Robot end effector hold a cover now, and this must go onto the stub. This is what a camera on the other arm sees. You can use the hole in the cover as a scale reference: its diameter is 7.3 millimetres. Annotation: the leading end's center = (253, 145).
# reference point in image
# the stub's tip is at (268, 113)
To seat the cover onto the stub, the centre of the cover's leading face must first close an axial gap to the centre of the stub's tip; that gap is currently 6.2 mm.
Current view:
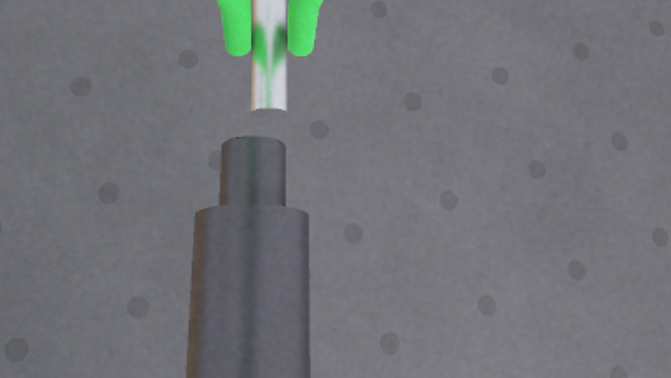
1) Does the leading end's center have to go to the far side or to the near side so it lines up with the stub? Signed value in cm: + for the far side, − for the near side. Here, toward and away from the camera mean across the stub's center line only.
0.11

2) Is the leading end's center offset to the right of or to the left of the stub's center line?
left

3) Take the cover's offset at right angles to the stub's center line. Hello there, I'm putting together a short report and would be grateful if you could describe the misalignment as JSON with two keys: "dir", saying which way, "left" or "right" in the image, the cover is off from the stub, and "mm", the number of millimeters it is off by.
{"dir": "left", "mm": 2.7}

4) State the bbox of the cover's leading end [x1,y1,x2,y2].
[221, 135, 285, 154]

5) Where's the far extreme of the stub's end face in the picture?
(268, 119)

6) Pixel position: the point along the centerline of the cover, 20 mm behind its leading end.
(250, 263)

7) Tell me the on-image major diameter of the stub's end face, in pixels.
37 px

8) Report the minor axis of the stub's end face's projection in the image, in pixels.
11 px

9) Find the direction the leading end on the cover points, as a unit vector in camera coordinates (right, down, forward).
[0.00, -0.91, 0.42]

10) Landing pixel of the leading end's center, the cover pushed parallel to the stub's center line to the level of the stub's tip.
(254, 111)
